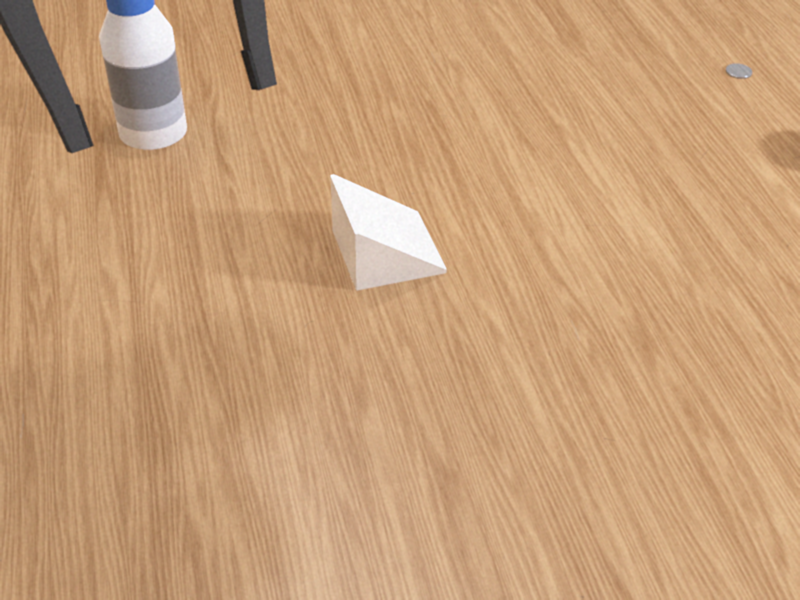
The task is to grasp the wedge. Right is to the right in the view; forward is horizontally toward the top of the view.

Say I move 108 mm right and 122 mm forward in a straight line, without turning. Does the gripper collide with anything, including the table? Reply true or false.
false
